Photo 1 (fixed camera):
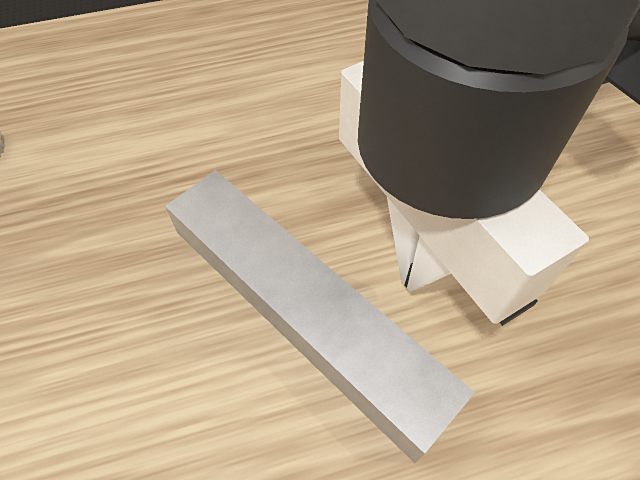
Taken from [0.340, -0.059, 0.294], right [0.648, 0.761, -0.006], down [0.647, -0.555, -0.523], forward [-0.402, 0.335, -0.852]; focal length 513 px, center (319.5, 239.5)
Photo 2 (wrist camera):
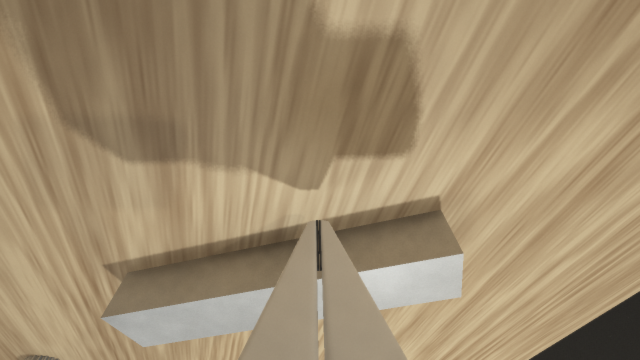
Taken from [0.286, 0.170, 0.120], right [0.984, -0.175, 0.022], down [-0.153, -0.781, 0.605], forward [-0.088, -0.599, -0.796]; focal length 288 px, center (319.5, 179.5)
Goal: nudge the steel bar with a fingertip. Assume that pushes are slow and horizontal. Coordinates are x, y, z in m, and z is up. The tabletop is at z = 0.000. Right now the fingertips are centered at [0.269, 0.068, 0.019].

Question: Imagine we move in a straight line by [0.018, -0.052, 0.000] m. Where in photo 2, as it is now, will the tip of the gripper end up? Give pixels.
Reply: [363, 278]

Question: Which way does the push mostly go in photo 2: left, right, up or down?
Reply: down

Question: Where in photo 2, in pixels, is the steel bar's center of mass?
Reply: [280, 283]

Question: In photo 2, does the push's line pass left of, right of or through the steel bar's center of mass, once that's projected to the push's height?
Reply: Right of it

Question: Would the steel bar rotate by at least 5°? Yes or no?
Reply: Yes
